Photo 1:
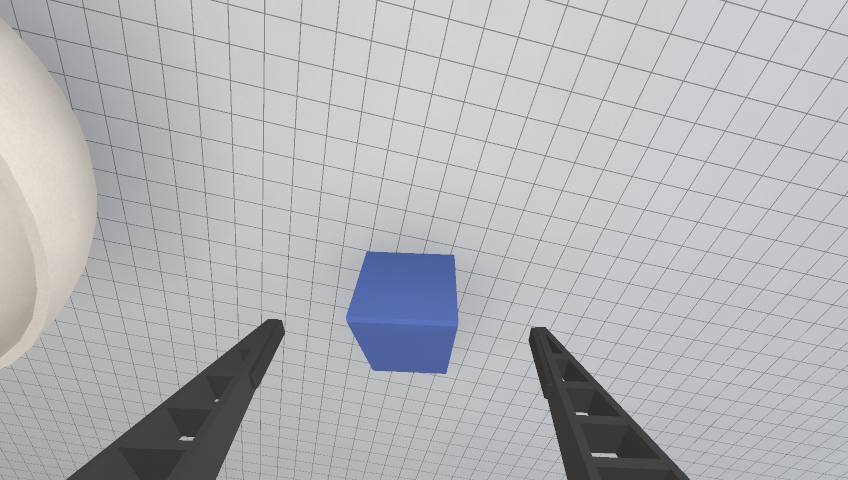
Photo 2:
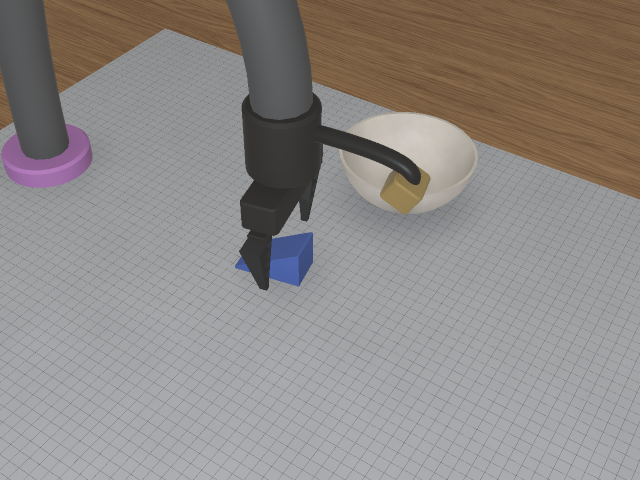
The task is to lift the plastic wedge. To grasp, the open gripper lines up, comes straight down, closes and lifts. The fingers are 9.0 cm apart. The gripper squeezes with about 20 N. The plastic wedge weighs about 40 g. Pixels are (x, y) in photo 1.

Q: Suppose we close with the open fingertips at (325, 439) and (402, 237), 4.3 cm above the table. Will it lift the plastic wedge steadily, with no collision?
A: No
